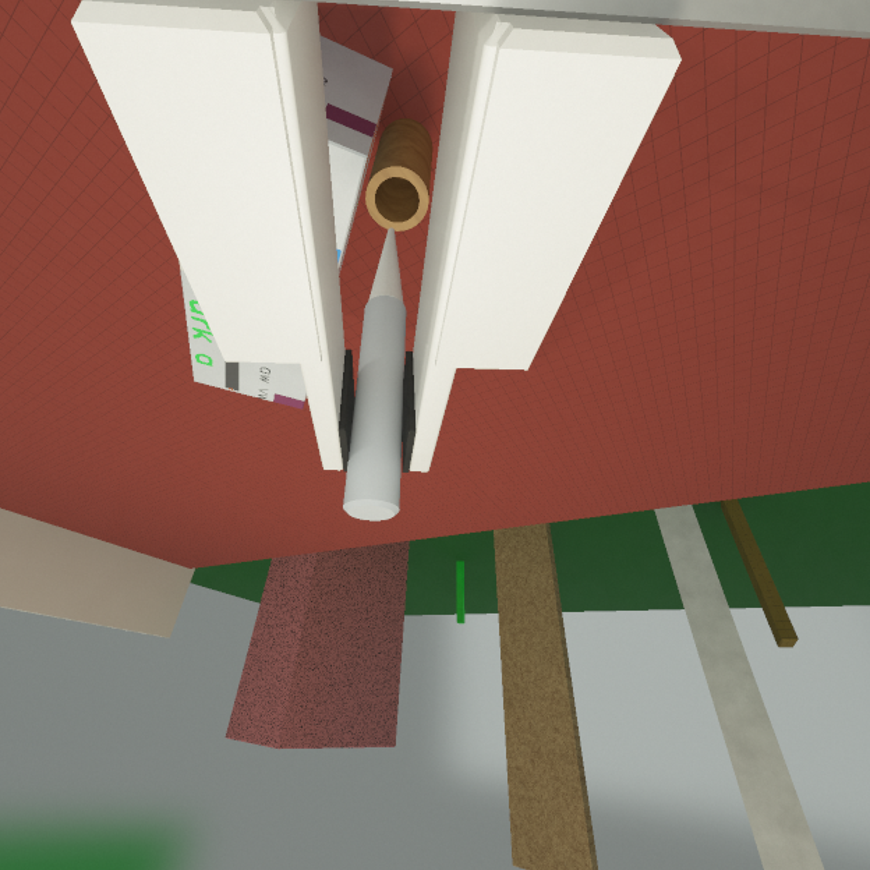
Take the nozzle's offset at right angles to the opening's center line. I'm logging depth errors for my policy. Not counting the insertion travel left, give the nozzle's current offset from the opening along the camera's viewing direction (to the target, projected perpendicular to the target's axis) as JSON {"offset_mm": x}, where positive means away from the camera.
{"offset_mm": -3.5}
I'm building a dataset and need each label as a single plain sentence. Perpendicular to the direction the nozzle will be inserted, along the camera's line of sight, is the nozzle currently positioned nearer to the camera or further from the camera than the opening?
It is positioned nearer to the camera.
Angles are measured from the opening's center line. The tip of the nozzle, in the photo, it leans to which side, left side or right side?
left
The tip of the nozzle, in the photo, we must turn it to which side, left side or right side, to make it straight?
right
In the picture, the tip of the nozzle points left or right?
left
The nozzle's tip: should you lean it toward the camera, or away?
away
